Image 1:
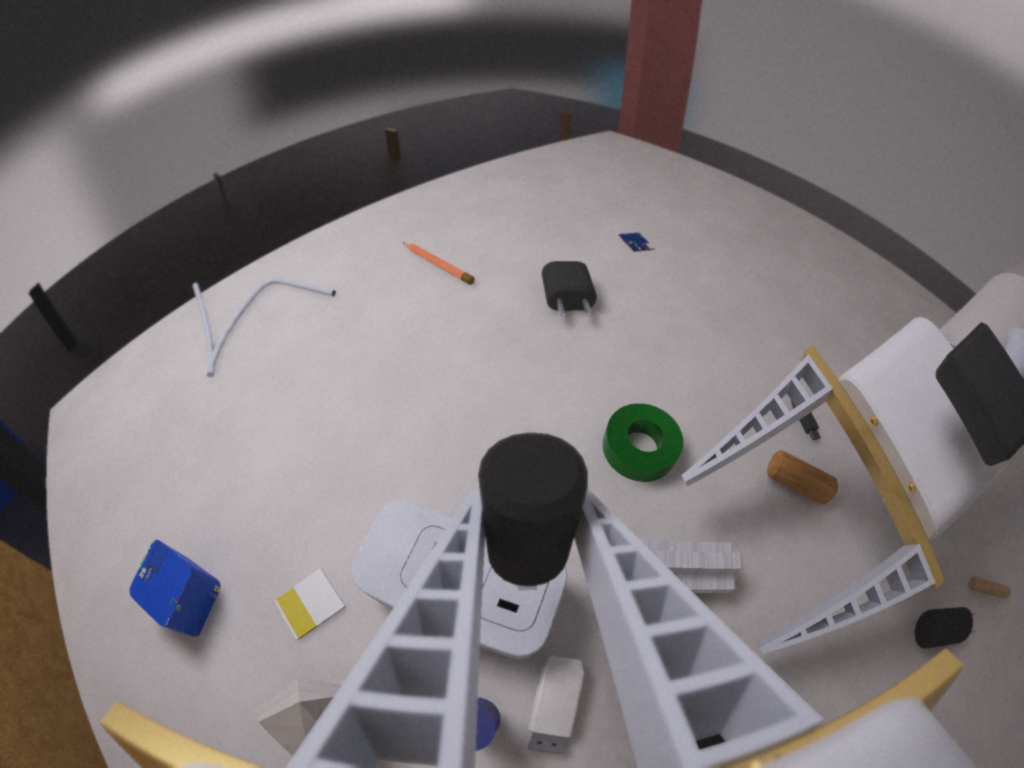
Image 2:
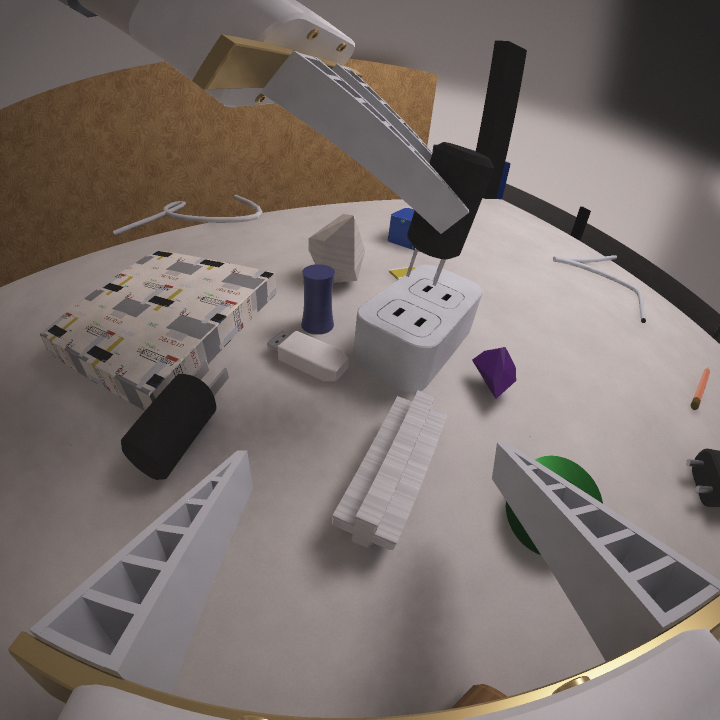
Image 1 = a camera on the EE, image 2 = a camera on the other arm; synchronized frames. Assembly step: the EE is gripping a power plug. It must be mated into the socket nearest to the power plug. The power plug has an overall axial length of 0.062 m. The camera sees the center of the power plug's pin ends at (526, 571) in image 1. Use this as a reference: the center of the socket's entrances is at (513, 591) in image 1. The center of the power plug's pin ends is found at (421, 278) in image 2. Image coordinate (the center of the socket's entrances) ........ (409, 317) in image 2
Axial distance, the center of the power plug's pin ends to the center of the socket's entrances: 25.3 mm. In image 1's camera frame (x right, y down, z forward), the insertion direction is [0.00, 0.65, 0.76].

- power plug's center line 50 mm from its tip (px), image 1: (531, 495)
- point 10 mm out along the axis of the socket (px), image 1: (513, 586)
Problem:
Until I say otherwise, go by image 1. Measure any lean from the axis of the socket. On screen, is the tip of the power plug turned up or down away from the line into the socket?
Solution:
down
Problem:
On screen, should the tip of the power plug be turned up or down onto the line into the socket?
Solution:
up
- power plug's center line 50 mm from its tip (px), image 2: (457, 177)
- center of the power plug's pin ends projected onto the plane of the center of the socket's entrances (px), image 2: (412, 322)
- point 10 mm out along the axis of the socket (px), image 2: (412, 300)
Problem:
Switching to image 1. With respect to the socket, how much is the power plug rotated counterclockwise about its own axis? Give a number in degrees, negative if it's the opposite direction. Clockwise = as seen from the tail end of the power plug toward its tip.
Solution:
22
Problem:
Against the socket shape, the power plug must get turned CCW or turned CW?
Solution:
CW
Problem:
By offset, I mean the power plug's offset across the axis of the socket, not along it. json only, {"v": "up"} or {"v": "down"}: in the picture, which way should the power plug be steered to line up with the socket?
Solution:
{"v": "down"}
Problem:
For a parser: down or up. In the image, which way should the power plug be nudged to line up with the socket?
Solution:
down
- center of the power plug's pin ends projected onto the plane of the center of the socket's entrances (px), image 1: (524, 586)
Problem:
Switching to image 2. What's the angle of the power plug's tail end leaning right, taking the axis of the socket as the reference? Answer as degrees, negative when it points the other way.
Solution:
7
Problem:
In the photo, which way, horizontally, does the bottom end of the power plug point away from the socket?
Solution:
Left
